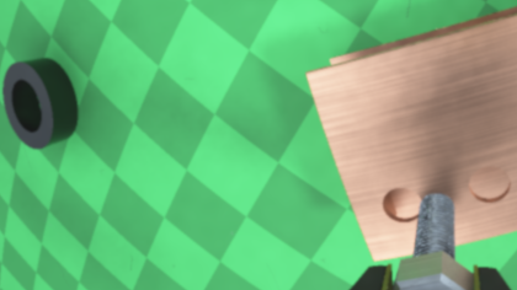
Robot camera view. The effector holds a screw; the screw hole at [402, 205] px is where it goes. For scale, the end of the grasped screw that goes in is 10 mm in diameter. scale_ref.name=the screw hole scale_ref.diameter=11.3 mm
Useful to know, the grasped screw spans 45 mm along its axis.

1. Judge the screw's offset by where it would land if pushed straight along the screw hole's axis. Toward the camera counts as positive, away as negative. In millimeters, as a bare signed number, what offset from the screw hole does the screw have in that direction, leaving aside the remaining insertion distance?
2.0
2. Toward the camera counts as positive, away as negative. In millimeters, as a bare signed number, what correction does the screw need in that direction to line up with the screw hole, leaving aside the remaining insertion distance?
-2.0
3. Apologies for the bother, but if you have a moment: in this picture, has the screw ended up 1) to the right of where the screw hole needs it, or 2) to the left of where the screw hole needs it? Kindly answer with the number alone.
1
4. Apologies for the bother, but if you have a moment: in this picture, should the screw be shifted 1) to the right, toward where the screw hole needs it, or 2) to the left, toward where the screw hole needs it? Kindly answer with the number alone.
2
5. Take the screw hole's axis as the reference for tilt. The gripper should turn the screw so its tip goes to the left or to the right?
So the tip goes to the right.
